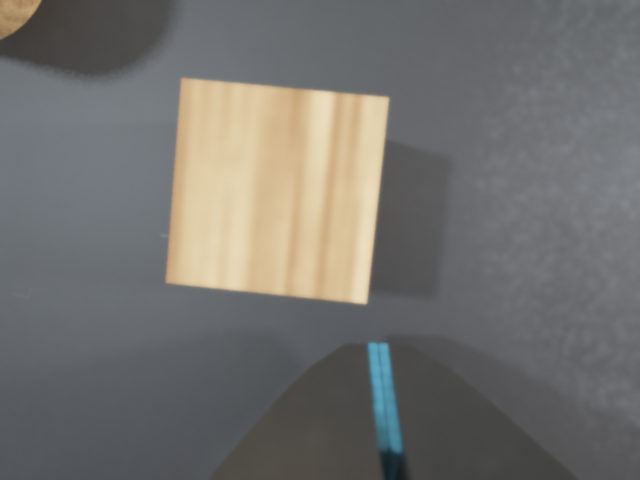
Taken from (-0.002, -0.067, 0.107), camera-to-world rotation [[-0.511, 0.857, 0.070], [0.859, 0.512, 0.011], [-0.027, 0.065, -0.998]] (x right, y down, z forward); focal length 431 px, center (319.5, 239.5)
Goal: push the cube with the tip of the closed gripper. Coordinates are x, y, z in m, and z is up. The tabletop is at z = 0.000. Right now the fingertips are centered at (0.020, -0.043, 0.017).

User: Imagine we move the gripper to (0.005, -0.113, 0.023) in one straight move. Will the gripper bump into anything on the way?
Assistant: Yes

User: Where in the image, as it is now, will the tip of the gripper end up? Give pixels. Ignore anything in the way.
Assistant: (106, 118)
